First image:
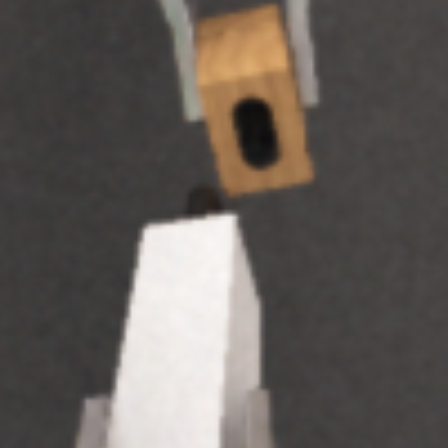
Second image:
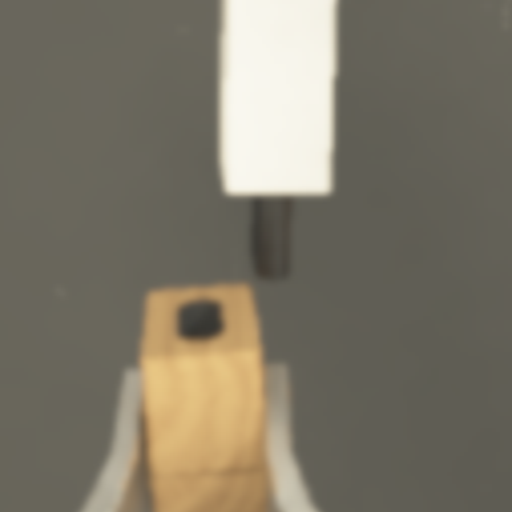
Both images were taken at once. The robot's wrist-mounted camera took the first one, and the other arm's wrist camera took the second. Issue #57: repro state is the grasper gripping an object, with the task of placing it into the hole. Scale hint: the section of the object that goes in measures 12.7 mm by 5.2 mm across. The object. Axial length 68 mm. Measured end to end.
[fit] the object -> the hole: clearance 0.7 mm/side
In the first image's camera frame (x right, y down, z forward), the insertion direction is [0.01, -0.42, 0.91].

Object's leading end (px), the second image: (269, 265)
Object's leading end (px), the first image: (209, 214)
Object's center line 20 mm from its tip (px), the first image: (201, 293)
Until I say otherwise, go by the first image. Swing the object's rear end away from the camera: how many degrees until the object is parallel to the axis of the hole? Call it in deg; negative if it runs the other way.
-1
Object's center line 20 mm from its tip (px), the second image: (272, 135)
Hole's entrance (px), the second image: (200, 319)
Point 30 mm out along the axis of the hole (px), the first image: (267, 245)
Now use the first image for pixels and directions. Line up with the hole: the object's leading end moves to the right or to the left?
Right
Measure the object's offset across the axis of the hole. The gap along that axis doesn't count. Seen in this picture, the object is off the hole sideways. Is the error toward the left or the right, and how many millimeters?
Toward the left, 8.6 mm
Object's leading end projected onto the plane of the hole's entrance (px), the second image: (270, 278)
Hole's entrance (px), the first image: (256, 133)
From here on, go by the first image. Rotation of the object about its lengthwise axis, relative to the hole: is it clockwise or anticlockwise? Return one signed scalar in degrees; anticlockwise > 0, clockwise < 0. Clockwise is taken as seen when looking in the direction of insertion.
1
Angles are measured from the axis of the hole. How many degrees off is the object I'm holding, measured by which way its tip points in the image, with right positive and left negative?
4°
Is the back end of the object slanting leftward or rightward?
It slants leftward.
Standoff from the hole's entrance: 2.1 mm
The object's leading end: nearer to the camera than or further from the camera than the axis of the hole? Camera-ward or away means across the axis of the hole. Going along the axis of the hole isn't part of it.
Further
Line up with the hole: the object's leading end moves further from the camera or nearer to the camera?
Nearer
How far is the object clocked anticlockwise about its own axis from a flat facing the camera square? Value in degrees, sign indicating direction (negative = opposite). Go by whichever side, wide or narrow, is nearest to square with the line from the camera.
18
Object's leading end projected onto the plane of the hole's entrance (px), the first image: (209, 207)
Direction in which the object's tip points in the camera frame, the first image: [0.08, -0.43, 0.90]
